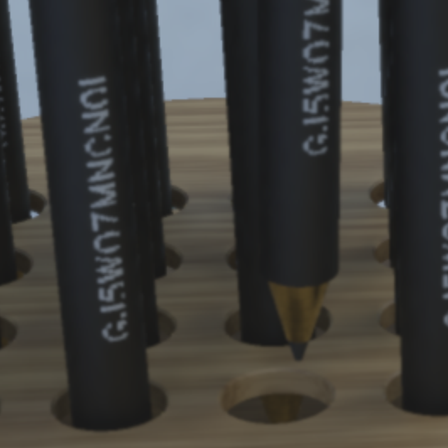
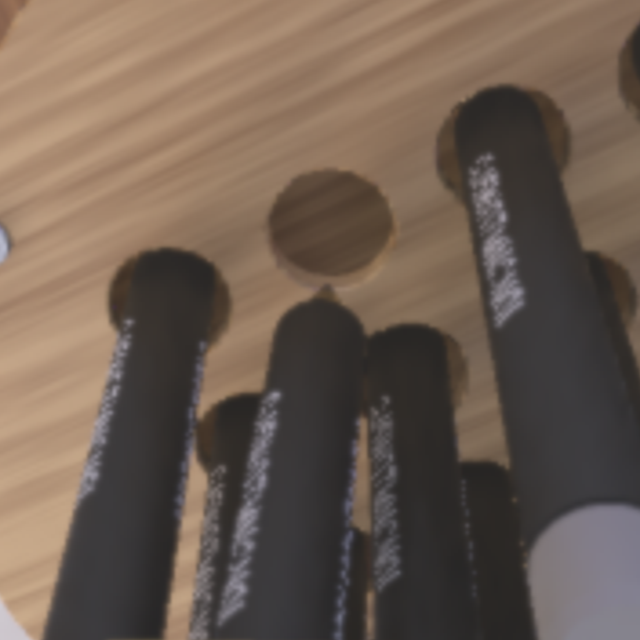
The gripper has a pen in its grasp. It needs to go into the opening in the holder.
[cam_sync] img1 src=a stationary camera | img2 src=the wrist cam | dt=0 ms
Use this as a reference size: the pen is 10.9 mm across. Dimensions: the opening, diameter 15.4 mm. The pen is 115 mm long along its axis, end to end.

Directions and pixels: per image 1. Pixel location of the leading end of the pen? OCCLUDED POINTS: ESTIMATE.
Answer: [298, 359]

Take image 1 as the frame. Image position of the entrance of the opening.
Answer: [276, 395]

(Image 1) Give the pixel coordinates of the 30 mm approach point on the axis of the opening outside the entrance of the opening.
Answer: [265, 195]

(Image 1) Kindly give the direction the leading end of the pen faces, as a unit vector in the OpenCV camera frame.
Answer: [-0.07, 0.87, 0.48]

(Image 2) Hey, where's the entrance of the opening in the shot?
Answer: [331, 231]

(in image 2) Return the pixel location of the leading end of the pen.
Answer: [327, 287]

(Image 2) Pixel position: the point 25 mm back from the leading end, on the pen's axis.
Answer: [313, 388]

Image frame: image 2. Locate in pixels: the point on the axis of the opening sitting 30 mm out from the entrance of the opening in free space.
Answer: [330, 348]

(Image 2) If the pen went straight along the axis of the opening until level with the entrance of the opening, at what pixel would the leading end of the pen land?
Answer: [327, 278]

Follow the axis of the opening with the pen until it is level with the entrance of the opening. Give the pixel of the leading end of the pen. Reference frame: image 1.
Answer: [299, 375]

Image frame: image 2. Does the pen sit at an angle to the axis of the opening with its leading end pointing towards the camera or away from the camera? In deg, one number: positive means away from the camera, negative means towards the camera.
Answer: 0

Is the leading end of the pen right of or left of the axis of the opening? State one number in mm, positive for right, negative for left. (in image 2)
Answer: 0

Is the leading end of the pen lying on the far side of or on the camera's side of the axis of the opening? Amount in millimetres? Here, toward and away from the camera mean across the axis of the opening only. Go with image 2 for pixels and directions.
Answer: 6 mm to the far side

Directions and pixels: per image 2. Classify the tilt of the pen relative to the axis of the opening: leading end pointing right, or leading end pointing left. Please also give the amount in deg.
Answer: 3° right
